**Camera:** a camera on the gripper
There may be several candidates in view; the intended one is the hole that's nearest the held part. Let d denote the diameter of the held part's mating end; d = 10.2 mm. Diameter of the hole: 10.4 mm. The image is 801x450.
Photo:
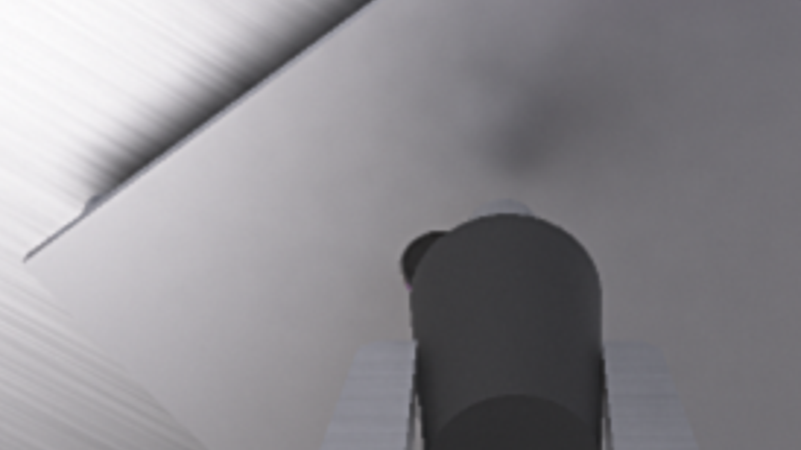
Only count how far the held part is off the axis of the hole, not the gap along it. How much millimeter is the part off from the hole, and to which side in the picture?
9.4 mm to the right

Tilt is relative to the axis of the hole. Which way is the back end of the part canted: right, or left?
It's canted left.

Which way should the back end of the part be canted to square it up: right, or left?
It should be canted right.

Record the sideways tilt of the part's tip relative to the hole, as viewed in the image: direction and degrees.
Right, 5°

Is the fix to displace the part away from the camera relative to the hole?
Yes

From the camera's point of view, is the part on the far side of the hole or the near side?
The near side

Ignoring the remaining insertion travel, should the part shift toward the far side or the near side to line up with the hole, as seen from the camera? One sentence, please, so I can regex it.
It should shift toward the far side.
